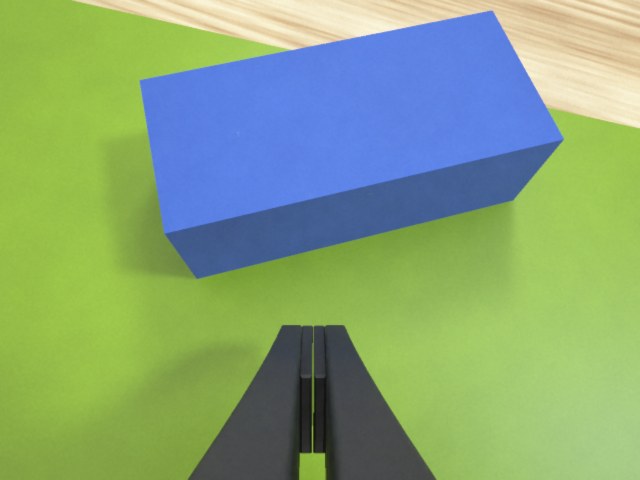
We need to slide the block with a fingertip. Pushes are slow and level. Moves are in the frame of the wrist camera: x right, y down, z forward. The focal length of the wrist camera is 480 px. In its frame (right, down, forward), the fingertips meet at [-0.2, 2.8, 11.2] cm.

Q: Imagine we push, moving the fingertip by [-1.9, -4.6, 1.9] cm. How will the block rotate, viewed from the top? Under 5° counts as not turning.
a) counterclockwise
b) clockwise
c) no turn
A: b

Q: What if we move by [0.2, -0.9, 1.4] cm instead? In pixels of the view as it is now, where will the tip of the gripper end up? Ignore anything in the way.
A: [321, 312]

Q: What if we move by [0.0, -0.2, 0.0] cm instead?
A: [313, 348]

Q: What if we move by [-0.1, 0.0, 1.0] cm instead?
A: [310, 350]
